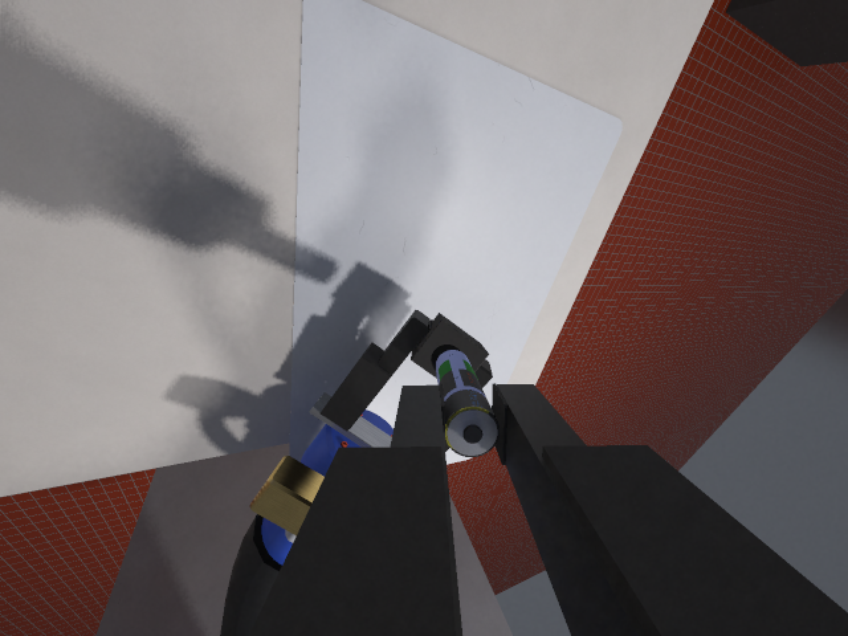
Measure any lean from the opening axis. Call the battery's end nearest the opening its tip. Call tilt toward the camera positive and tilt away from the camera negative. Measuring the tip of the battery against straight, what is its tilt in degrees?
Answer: +2°
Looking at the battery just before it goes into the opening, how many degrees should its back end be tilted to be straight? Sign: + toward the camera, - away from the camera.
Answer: +2°
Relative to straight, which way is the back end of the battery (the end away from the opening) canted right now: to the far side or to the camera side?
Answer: Far side
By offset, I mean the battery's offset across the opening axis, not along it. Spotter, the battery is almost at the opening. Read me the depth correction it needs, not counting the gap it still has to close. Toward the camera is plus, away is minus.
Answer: -2.6 mm
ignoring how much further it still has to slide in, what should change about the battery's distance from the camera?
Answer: make it farther
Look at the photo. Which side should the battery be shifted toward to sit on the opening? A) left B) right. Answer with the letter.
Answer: A
